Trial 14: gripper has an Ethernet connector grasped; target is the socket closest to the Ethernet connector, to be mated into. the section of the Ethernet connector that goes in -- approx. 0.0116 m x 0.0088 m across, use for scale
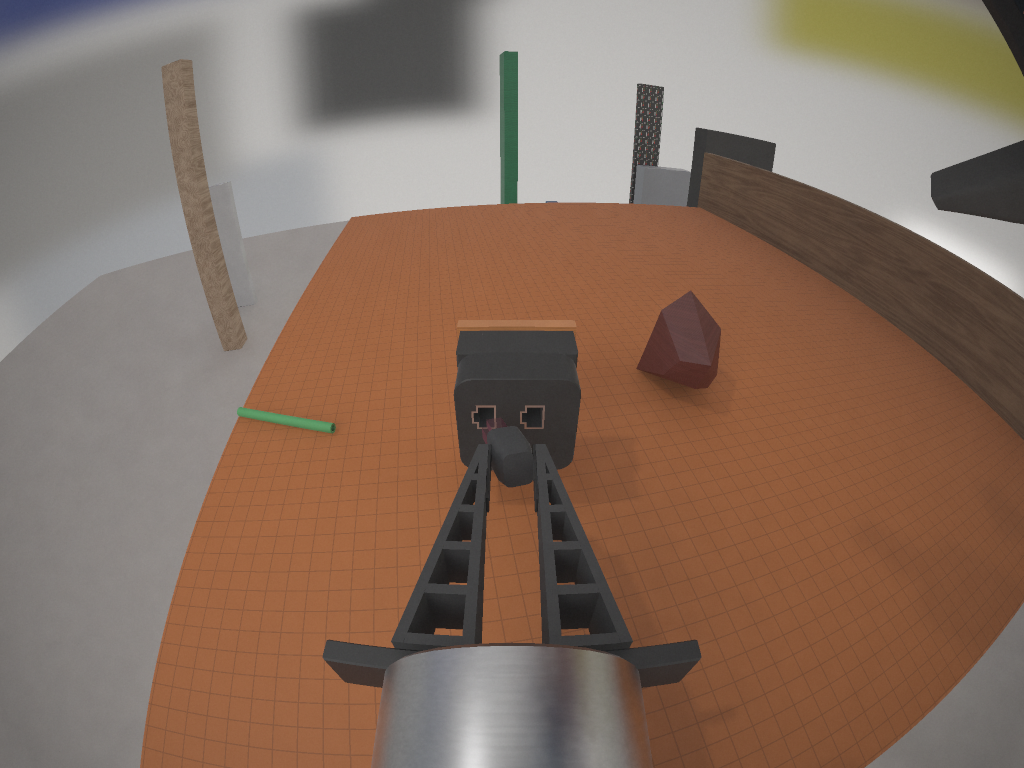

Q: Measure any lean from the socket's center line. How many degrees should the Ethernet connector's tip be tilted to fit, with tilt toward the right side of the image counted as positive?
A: 15.1°

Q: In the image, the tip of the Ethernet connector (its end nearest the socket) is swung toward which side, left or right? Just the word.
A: left

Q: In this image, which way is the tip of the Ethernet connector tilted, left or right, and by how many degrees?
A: Left, 15.1 degrees

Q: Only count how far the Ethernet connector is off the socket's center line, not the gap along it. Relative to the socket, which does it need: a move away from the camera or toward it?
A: away

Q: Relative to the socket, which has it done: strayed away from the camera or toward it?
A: toward

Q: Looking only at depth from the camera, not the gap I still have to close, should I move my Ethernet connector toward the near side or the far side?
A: Toward the far side.

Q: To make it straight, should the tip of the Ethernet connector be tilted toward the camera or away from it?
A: The tip should be tilted 18.2° toward the camera.

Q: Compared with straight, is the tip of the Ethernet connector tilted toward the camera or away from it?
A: The tip is tilted 18.2° away from the camera.

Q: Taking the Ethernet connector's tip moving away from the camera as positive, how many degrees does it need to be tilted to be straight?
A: -18.2°

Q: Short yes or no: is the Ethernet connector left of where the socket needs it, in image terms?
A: No
